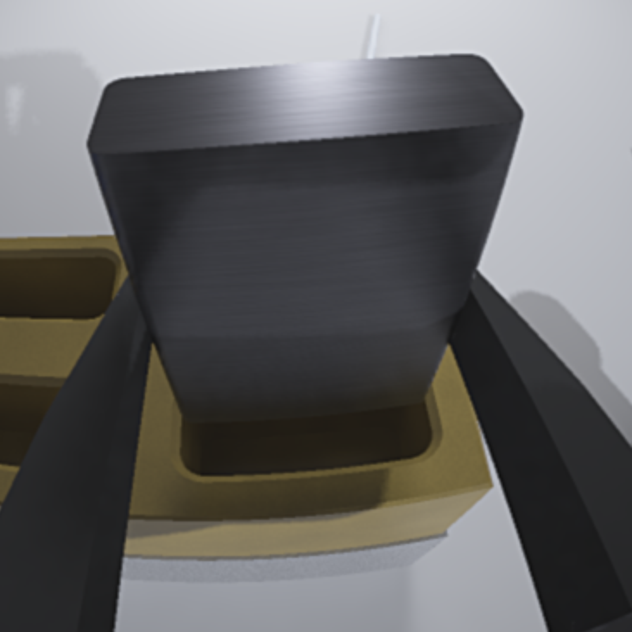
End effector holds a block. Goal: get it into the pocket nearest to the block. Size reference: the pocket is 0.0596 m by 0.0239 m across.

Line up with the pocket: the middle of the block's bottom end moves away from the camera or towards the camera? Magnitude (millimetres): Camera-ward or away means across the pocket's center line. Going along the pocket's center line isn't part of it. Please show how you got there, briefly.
Lower end at (303, 383), pocket at (306, 422)
Gap along the axis ≈ 16.0 mm
Pushed straight in, it lands at (301, 412)
Its miss has a component of 10.1 px away from the camera
Scale that way ≈ 3.74 px/mm
Offset = 10.1 / 3.74 = 2.7 mm
Final answer: 2.7 mm towards

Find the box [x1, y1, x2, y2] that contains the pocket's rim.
[178, 369, 432, 474]

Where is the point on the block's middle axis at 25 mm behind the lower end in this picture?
(305, 321)

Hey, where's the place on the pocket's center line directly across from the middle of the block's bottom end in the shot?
(307, 394)

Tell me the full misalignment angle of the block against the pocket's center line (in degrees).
0
